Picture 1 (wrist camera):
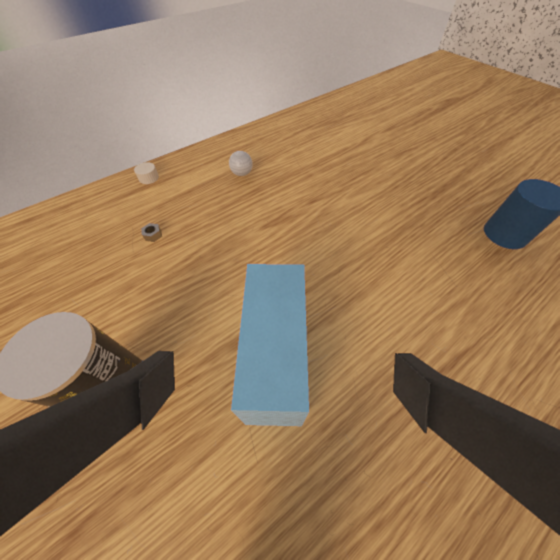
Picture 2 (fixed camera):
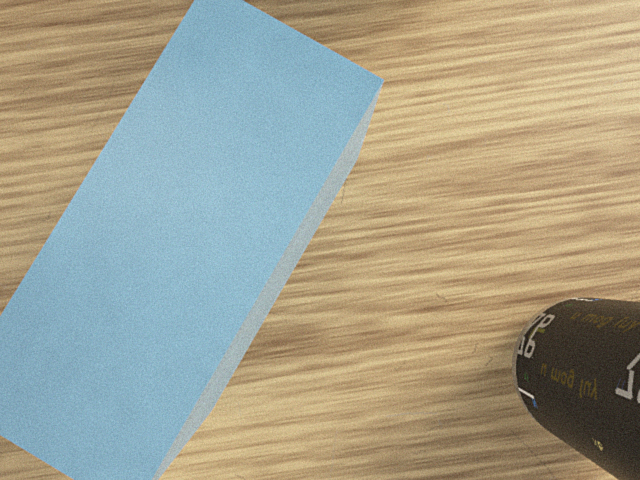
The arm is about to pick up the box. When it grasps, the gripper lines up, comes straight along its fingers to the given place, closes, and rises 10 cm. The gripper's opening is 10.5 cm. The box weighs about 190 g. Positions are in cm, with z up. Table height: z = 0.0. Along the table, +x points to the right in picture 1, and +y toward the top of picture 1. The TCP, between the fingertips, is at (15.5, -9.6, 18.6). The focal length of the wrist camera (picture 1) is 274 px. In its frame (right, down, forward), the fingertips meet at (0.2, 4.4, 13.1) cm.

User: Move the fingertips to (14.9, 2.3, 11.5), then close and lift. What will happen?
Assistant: The fingers miss it, and close on air.

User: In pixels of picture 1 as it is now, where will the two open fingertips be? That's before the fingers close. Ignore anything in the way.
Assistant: (220, 263) and (331, 263)

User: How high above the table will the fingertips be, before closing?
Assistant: 11.5 cm

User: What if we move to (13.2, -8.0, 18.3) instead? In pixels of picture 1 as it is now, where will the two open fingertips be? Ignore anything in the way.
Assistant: (138, 340) and (339, 341)

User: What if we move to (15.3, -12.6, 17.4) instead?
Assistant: (165, 444) and (395, 447)

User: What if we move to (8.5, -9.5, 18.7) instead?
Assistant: (30, 367) and (246, 369)

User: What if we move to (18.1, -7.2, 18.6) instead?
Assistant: (233, 323) and (432, 324)
